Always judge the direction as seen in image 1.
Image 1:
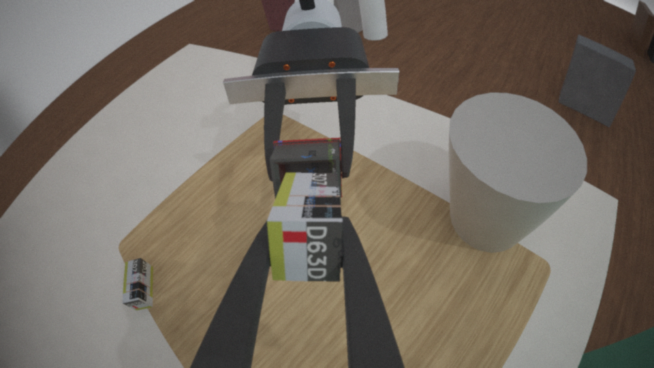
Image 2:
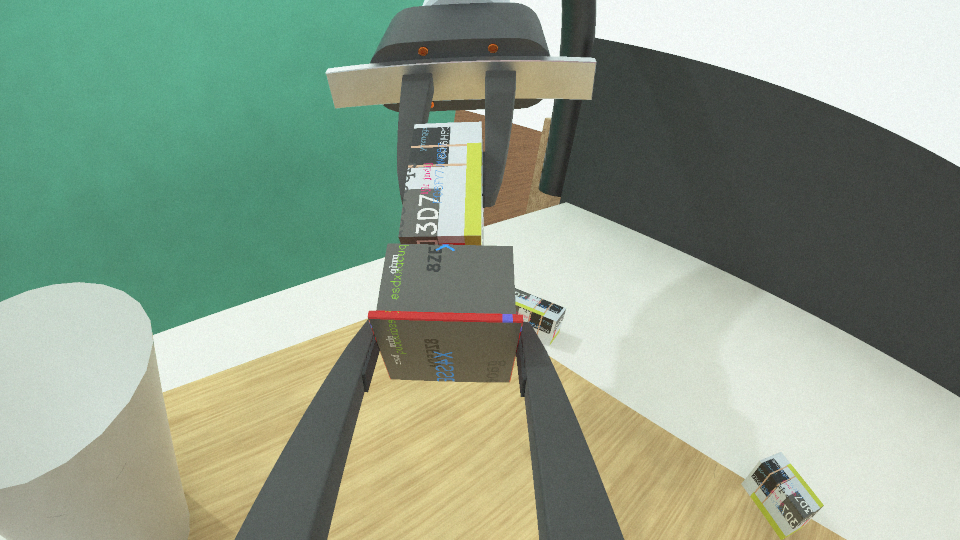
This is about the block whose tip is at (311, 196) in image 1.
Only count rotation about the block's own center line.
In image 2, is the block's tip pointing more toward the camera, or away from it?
Toward
